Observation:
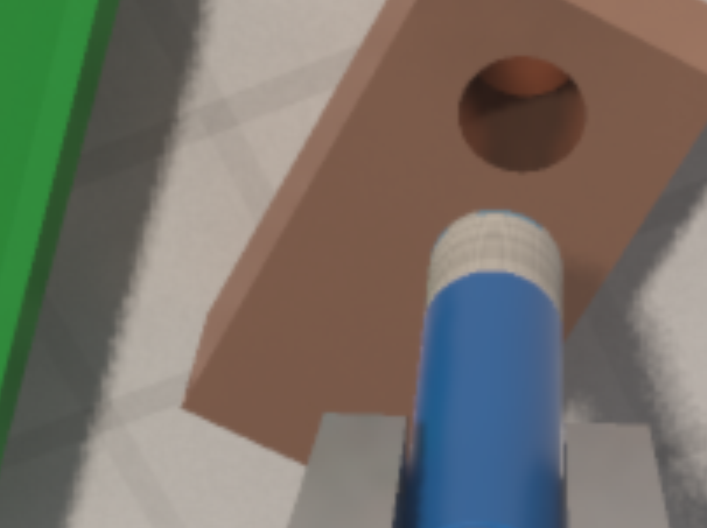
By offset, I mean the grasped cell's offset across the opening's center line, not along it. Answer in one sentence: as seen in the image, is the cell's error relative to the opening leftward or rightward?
Its error is leftward.
